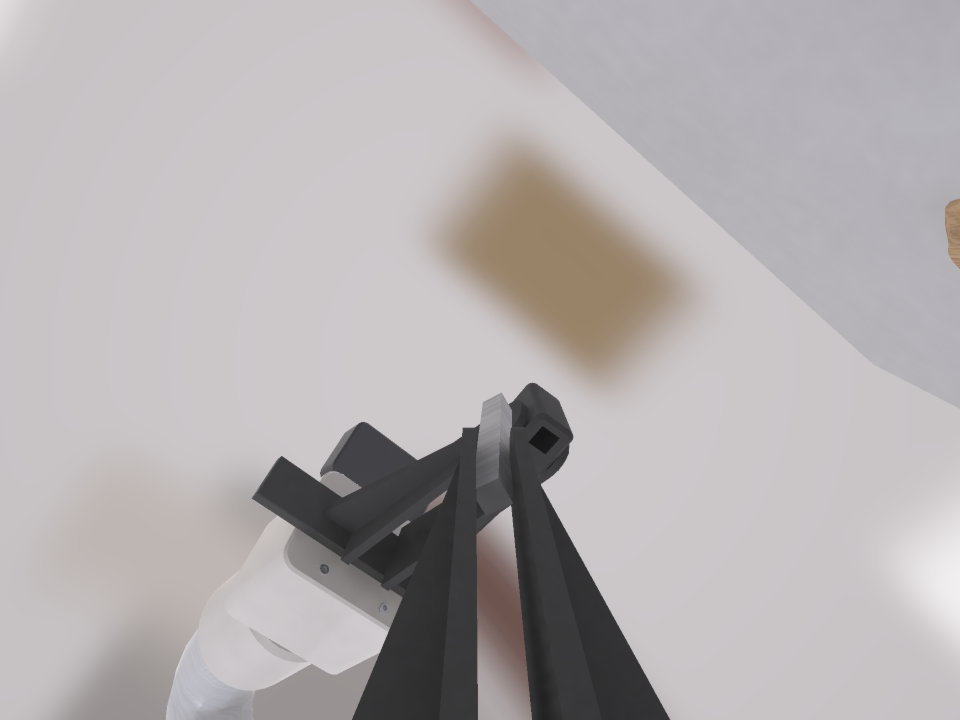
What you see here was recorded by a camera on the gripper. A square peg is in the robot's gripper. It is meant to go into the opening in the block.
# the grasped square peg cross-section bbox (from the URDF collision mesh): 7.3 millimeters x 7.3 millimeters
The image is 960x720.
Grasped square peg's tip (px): x=497, y=406
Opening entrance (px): x=544, y=440
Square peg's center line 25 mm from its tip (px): x=495, y=434
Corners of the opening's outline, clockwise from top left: x=542, y=425, x=560, y=438, x=545, y=454, x=528, y=442
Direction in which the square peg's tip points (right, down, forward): [0.05, -0.26, 0.96]
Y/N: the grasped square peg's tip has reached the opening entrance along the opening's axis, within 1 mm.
No
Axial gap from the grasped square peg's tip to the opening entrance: 4 mm
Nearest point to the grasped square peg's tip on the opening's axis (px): x=545, y=445
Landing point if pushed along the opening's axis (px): x=496, y=401
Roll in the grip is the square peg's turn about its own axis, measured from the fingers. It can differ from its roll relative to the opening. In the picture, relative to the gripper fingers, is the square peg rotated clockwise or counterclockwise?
It's rotated counterclockwise.
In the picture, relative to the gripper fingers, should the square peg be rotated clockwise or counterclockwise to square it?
It should be rotated clockwise.
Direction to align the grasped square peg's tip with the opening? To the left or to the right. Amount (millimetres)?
13 mm right
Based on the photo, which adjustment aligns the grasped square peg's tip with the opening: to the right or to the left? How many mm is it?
13 mm right
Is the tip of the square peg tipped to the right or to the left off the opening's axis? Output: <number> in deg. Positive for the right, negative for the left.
3.6
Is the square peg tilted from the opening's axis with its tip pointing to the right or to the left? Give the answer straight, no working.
Right
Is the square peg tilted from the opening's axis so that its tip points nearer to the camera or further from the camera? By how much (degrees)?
4.8° further
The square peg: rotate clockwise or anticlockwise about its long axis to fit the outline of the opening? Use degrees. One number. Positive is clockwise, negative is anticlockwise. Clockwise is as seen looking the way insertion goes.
-23.1
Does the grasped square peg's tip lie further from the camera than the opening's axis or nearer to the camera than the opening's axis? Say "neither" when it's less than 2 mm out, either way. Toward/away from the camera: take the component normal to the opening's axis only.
Nearer
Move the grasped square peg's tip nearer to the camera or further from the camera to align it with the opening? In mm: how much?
19 mm further
